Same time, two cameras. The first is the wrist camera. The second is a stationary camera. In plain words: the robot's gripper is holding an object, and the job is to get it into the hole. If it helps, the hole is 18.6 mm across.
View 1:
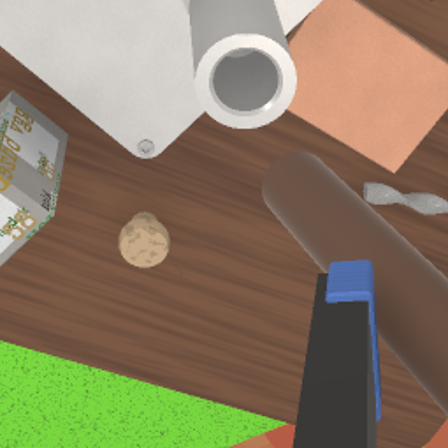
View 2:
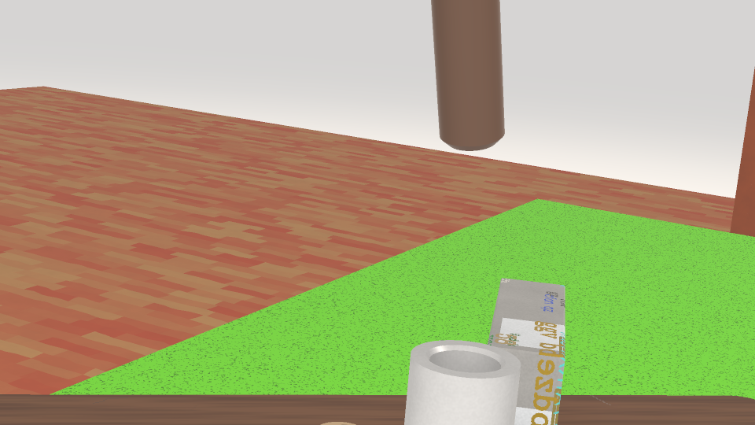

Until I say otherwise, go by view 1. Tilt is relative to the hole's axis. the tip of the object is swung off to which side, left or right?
left
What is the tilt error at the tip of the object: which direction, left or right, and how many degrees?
Left, 16°
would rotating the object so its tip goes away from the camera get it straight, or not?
no
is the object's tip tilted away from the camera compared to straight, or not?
yes
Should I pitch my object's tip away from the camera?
No.
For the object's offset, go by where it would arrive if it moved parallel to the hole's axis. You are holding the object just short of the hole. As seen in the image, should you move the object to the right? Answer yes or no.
No
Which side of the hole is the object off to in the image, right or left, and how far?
Right, 5.9 mm
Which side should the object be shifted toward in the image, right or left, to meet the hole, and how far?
Left, 5.9 mm
